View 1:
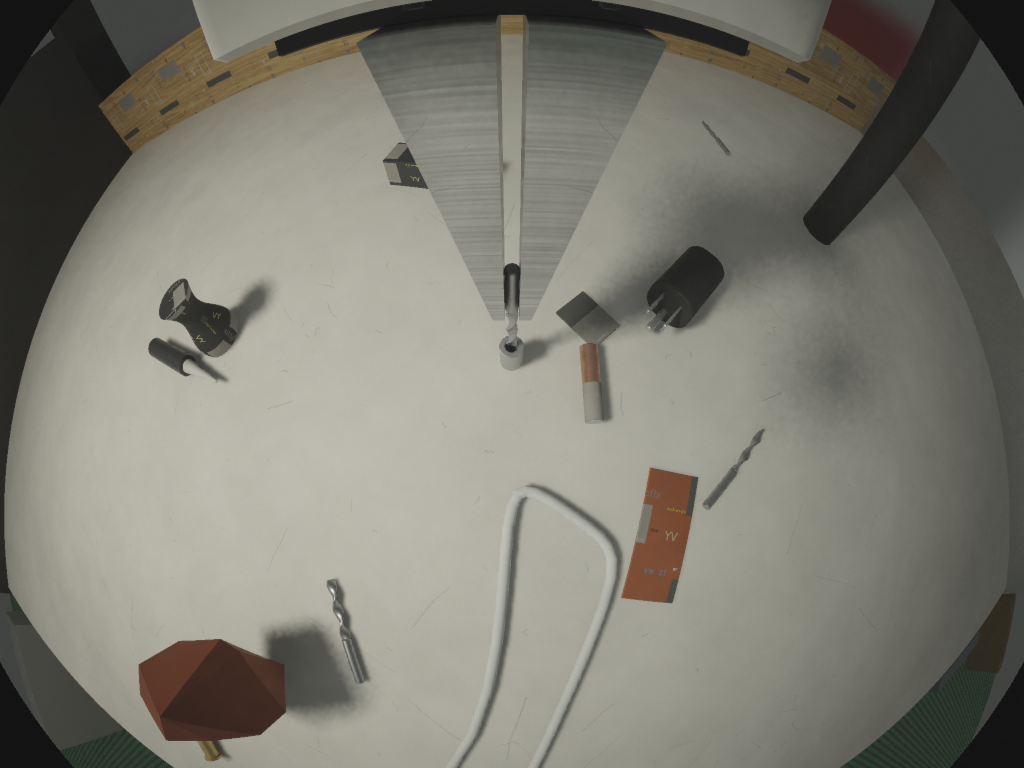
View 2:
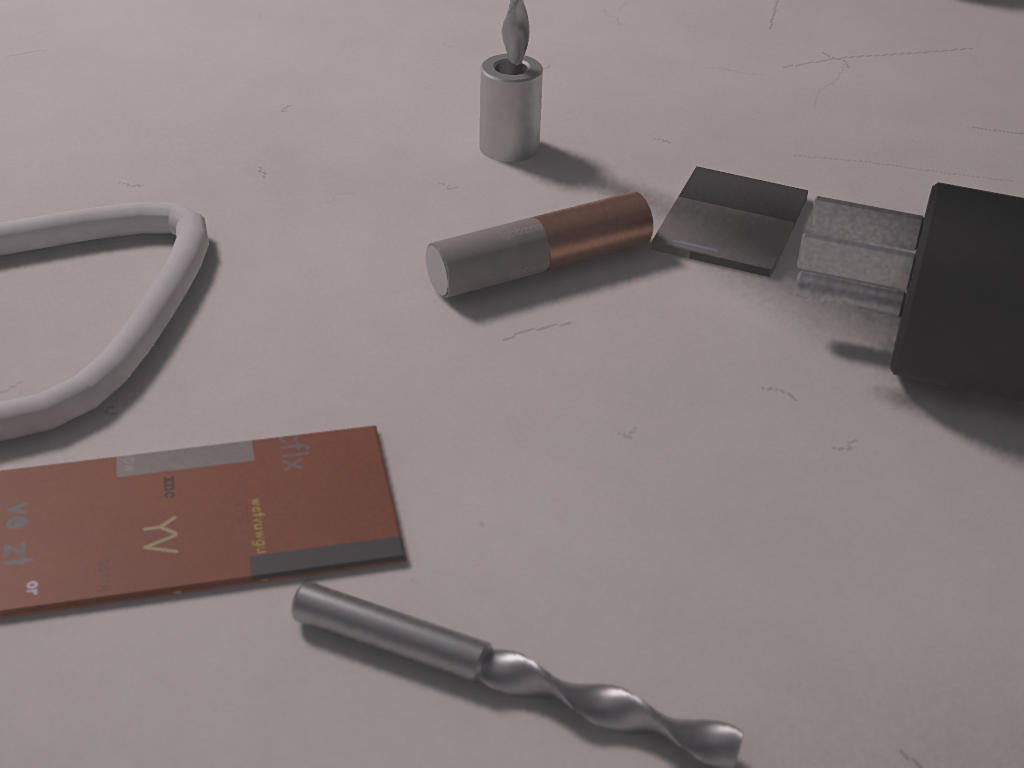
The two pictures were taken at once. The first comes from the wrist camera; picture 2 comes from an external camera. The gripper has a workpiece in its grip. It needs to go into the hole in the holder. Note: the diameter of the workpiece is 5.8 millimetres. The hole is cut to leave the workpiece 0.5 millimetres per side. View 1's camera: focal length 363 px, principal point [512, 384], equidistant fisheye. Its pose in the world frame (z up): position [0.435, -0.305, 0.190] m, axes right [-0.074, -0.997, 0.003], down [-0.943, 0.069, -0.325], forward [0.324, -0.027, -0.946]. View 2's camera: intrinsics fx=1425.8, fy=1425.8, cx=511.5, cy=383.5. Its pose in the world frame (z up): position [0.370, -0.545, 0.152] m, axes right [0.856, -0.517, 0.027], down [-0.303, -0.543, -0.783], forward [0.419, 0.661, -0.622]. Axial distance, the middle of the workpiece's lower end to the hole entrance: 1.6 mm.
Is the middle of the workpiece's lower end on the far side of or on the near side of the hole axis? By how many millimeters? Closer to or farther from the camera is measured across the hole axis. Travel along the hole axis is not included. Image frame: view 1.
1 mm to the far side
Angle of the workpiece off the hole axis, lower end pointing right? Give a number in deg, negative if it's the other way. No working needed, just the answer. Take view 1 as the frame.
0
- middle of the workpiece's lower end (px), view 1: [511, 343]
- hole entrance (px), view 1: [511, 346]
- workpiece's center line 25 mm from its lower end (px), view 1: [511, 320]
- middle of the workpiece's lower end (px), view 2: [514, 58]
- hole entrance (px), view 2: [511, 66]
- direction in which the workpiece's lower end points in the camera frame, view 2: [-0.03, 0.78, 0.62]
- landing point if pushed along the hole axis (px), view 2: [514, 65]
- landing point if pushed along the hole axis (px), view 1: [511, 344]
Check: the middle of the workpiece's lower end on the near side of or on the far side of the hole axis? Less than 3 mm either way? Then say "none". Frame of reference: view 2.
none
